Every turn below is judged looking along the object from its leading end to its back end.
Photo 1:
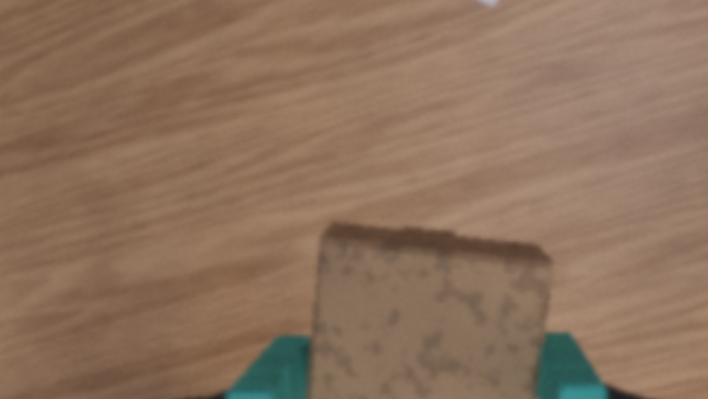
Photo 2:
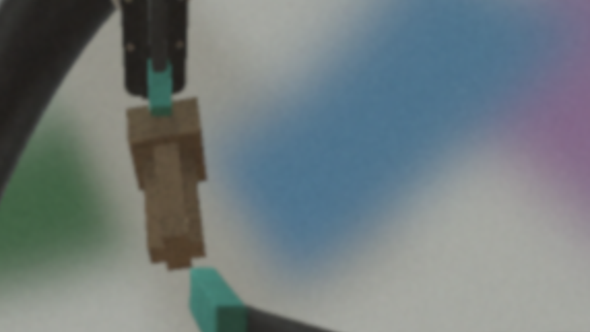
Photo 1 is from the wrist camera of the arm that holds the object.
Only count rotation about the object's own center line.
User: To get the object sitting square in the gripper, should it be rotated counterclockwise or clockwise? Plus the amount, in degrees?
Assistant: Clockwise, 7 deg
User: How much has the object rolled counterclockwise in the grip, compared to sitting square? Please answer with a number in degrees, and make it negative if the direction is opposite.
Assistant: +7
